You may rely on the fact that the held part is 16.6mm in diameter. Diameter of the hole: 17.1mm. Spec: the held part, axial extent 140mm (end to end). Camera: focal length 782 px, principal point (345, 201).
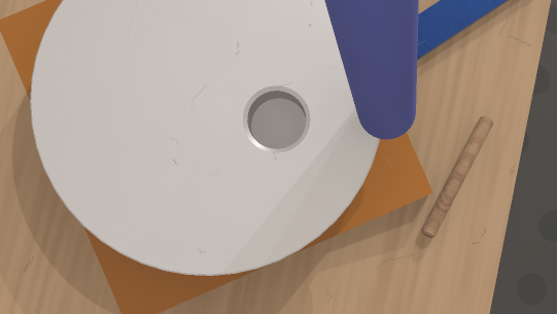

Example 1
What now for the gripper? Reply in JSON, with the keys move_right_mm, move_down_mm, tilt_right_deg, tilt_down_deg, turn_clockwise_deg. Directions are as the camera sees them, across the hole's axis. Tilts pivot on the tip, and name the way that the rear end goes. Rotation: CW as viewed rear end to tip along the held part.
{"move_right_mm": -31.6, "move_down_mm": 1.8, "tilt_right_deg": 6, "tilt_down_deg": 5, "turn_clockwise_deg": 0}
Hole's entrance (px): (276, 119)
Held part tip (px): (386, 110)
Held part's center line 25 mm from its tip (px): (383, 87)
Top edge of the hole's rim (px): (276, 89)
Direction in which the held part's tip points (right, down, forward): [0.08, 0.13, 0.99]
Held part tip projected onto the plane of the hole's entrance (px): (385, 113)
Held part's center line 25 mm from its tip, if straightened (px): (394, 95)
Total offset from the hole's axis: 31.6 mm
